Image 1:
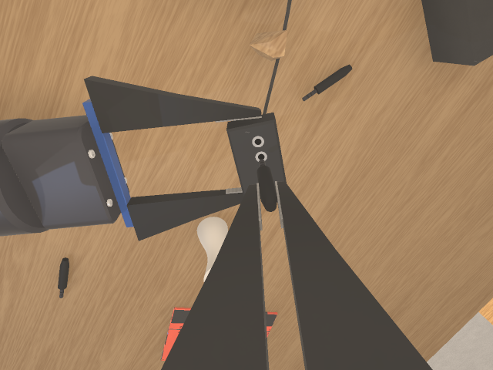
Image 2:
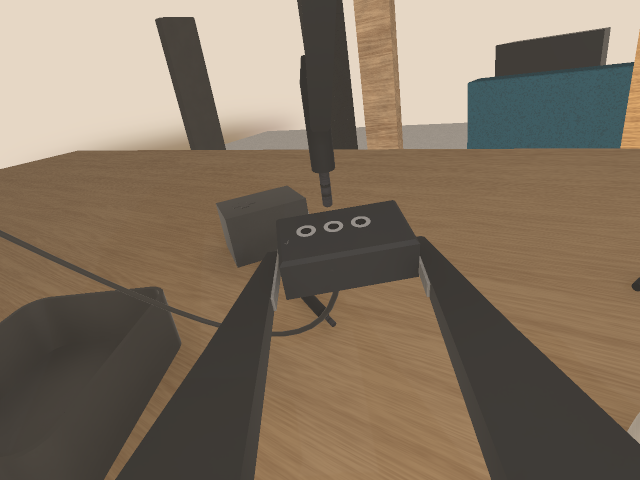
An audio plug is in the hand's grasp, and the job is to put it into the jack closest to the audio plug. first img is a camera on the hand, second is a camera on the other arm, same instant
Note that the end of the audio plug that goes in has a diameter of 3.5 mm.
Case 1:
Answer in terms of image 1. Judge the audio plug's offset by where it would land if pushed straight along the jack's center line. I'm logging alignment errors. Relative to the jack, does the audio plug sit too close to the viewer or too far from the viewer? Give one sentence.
It sits too close to the viewer.

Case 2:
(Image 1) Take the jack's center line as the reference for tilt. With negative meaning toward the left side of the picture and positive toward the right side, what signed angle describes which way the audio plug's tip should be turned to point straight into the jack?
+3°

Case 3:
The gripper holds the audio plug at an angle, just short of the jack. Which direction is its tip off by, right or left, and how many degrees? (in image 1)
Left, 3 degrees
